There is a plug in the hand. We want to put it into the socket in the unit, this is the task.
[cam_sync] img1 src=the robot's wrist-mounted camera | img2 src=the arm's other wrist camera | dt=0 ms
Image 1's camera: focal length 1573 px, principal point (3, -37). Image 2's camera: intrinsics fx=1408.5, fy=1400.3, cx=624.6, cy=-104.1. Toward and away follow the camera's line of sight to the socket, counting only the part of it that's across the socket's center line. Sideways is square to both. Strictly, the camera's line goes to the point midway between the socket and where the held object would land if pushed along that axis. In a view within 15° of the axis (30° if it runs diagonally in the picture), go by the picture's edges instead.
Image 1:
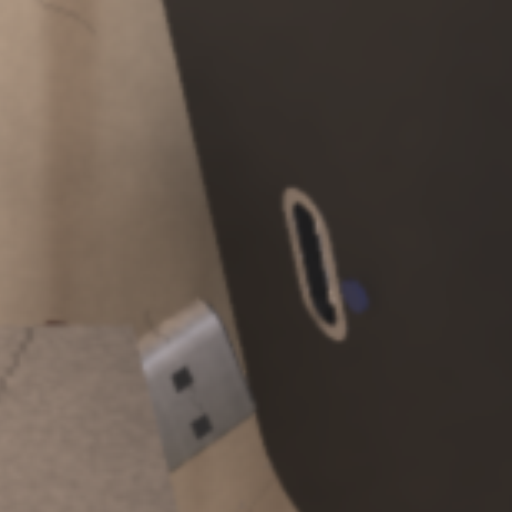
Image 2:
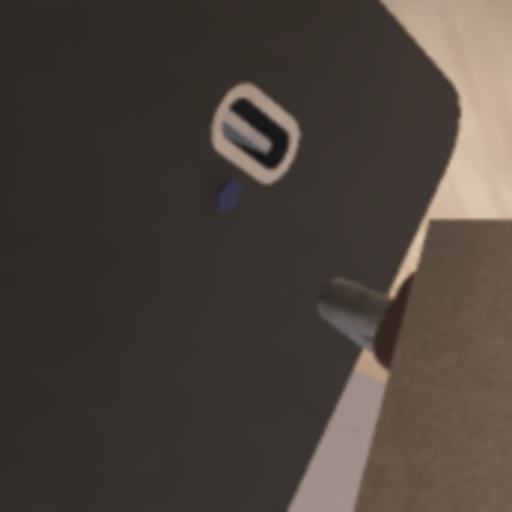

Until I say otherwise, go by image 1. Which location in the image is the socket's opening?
(315, 264)

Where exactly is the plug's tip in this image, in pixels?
(229, 355)

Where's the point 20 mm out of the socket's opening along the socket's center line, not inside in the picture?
(23, 408)

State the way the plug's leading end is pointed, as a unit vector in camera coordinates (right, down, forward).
[0.83, -0.49, 0.25]

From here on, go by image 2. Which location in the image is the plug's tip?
(352, 314)

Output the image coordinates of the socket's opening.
(256, 134)

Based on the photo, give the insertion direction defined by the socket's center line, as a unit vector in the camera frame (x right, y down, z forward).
[-0.90, -0.23, 0.38]

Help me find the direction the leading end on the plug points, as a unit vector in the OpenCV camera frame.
[-0.85, -0.15, 0.51]

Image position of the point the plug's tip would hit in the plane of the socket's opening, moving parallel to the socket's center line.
(220, 260)

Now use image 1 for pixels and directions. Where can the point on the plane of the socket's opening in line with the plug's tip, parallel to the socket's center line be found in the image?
(388, 275)

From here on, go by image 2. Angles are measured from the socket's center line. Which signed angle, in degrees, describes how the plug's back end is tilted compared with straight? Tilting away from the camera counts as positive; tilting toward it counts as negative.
-9.3°

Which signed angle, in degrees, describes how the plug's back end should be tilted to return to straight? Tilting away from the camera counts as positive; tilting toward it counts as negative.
+9.3°

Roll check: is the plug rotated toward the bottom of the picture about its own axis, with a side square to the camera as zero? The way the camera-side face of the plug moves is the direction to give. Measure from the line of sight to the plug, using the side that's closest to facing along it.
No

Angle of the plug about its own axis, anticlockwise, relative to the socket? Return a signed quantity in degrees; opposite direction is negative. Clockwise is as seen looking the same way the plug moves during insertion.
-5.3

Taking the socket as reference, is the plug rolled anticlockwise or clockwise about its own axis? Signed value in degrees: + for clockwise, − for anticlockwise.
5.3

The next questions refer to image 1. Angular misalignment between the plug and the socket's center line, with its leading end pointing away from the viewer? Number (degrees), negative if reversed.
-5.4
